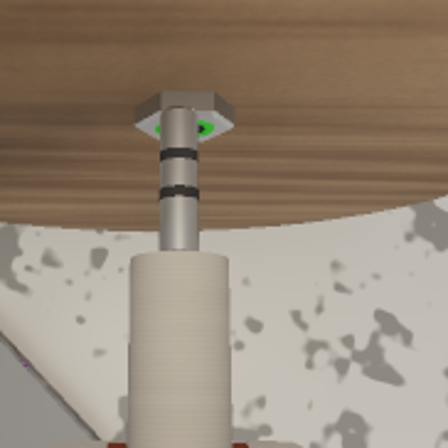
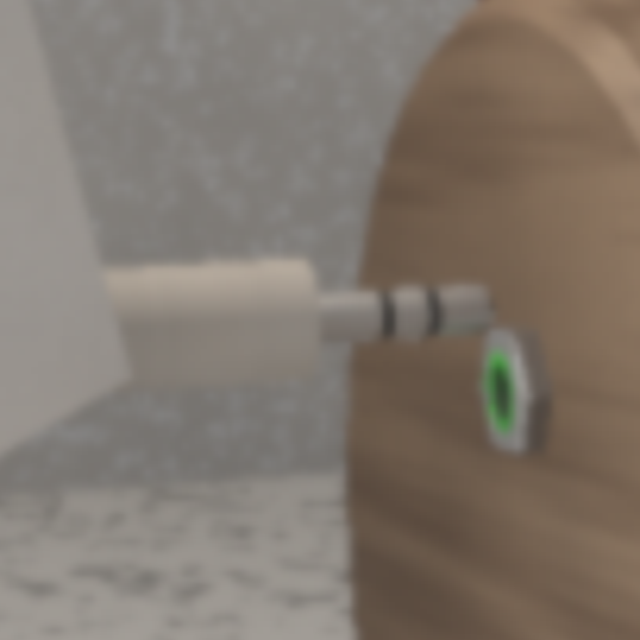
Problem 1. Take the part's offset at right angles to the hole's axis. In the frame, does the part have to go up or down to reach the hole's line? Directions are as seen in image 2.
It has to go down in the frame.
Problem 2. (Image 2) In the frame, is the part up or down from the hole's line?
It's up from the line in the frame.
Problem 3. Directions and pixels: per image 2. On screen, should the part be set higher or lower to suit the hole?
lower
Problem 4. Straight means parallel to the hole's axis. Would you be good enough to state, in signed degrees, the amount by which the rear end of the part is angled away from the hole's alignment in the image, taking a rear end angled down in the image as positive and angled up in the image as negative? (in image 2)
-2°
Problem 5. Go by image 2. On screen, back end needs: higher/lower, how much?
Lower, 2°
